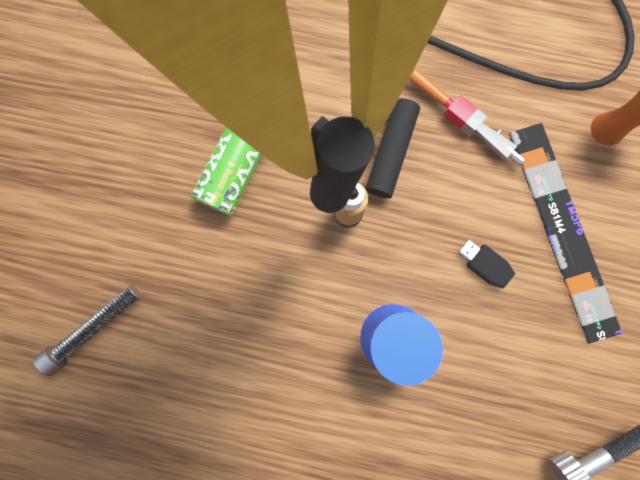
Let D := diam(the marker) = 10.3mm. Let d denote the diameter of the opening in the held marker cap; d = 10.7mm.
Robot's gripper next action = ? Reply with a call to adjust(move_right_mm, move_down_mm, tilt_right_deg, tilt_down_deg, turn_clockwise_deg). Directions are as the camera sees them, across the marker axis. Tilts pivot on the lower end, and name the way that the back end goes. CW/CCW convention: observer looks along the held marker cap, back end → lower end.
adjust(8.7, -5.3, -5, 2, 0)
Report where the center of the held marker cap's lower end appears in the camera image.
(329, 193)
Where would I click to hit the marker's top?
(353, 189)
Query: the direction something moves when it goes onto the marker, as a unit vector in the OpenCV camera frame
[0.03, 0.11, 0.99]
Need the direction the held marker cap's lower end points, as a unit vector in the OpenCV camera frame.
[-0.06, 0.15, 0.99]
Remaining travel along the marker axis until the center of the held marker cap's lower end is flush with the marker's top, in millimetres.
Can't tell exactly when looking along the axis: about 15 to 32 mm. A side view would help.
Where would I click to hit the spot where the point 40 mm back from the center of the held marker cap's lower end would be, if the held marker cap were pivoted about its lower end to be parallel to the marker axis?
(328, 158)
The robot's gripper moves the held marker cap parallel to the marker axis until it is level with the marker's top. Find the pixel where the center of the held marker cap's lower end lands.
(329, 203)
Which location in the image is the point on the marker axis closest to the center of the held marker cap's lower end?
(355, 178)
